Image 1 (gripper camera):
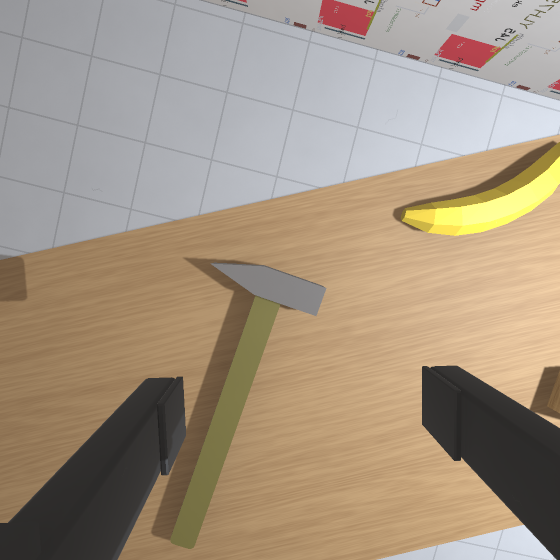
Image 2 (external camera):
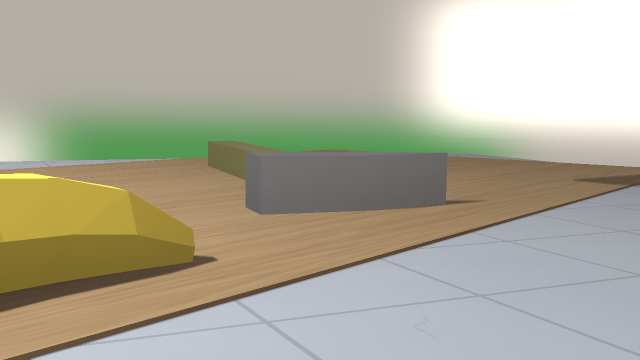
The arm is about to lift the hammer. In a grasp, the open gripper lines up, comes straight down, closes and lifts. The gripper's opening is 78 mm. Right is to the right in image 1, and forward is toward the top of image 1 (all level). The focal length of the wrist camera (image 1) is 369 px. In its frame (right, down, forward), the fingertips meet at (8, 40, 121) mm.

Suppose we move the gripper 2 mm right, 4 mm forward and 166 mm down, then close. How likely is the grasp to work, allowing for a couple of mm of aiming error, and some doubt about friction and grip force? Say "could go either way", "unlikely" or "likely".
could go either way
